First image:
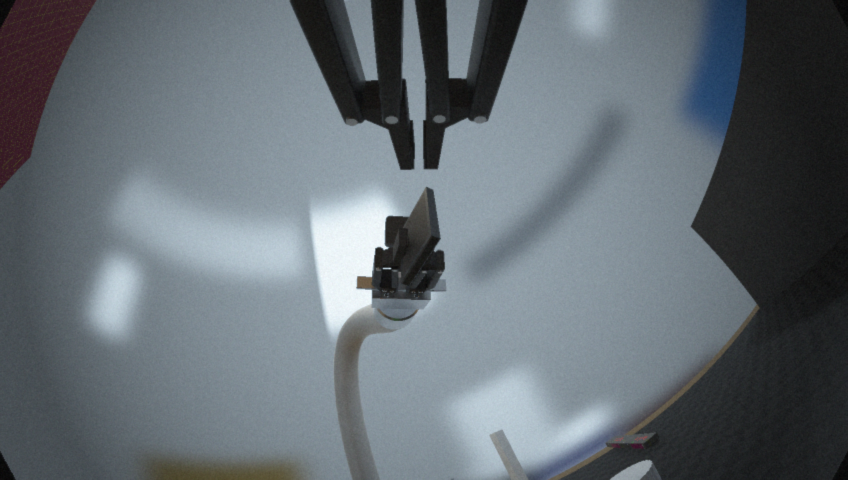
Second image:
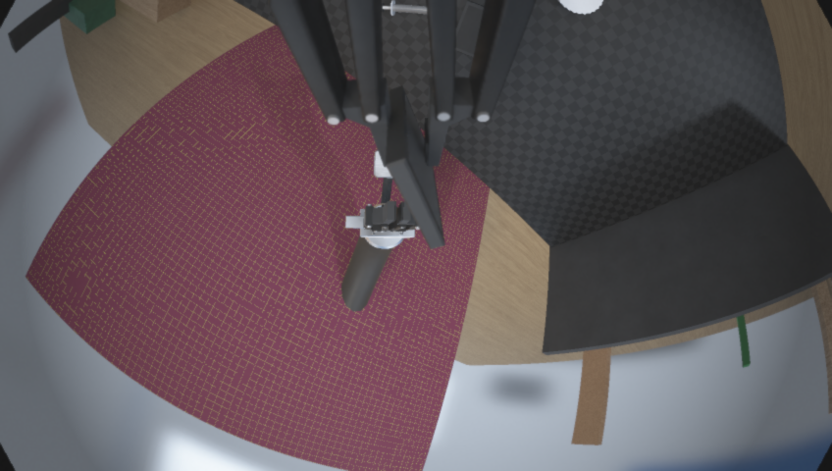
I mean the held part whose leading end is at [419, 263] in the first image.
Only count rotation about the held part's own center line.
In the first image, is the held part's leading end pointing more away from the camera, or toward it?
Toward

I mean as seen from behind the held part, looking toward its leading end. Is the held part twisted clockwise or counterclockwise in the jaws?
Counterclockwise

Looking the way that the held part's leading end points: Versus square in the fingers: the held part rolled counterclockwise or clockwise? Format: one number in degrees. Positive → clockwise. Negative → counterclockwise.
-19
